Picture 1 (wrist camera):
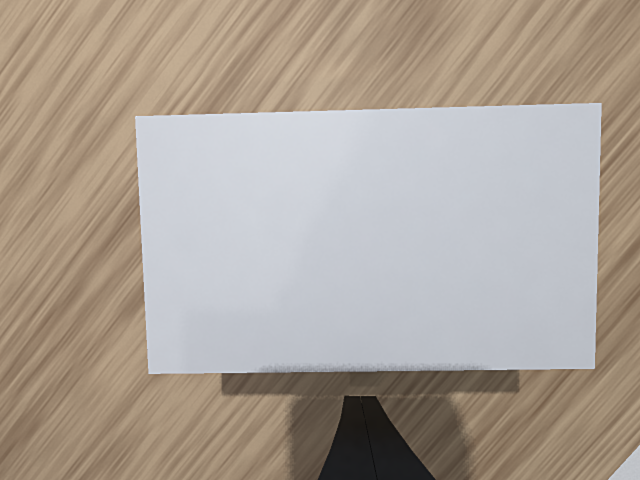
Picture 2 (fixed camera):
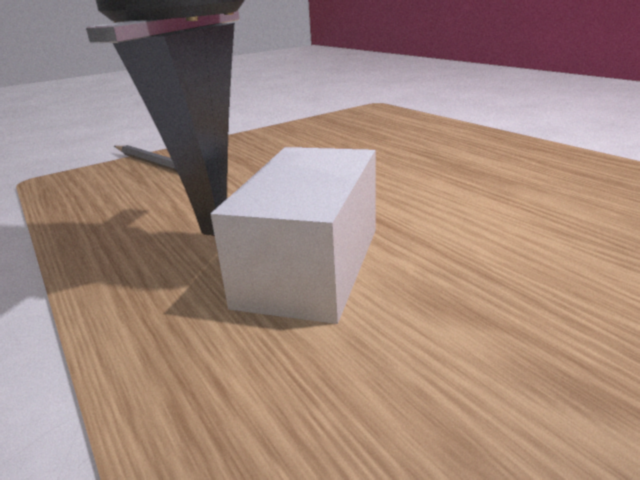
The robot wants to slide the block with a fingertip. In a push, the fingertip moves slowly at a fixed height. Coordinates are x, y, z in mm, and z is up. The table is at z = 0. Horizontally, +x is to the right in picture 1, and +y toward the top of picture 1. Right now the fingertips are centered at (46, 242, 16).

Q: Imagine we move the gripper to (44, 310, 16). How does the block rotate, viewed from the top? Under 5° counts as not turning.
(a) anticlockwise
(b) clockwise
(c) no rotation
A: c
